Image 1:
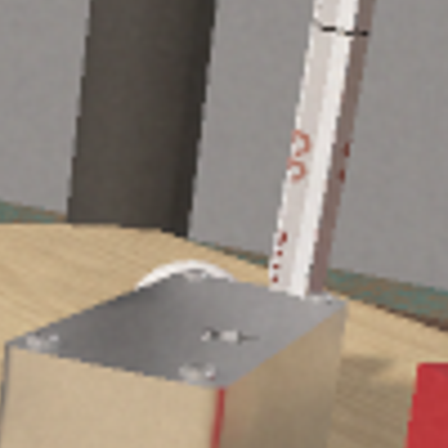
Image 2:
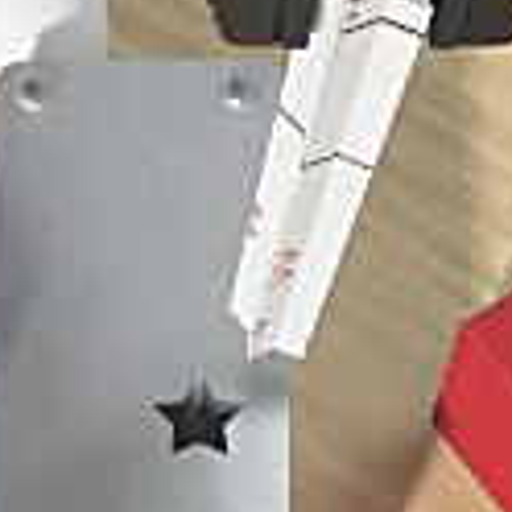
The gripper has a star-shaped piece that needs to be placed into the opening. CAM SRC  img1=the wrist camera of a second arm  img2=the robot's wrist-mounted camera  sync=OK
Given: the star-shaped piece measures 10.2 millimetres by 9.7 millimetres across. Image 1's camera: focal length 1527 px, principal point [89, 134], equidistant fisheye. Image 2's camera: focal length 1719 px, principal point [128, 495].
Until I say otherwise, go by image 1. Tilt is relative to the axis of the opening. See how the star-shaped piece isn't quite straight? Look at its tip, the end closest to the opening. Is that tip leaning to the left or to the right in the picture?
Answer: Left
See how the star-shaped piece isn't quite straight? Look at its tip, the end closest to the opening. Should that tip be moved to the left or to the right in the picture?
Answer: Right
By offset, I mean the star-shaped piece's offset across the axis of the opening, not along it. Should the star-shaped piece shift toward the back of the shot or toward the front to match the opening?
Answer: Toward the front
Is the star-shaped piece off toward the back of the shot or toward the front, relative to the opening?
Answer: Toward the back
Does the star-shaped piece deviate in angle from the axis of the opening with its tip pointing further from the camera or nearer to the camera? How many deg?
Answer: 7° further
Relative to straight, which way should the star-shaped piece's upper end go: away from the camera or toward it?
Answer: Its upper end should go away from the camera.
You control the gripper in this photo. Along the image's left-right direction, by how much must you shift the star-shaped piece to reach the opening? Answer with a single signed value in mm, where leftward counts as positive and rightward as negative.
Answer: +10 mm
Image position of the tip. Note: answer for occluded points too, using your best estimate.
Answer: [293, 288]
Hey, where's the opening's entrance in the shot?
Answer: [227, 335]
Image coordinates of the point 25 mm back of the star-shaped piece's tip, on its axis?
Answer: [317, 152]
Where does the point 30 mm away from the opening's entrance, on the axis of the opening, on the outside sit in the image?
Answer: [249, 166]
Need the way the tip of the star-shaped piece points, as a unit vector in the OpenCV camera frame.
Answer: [-0.14, 0.97, 0.22]
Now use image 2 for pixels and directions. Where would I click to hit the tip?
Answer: [273, 323]
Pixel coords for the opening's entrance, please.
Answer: [199, 418]
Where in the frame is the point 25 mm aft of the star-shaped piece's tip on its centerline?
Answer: [302, 230]
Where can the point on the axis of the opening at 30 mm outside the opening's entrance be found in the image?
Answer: [200, 297]
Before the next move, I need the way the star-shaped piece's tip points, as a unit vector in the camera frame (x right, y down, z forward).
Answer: [-0.04, 0.28, 0.96]
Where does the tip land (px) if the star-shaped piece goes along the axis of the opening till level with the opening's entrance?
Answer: [270, 357]
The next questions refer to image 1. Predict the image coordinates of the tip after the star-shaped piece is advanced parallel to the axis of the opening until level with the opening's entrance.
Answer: [286, 336]
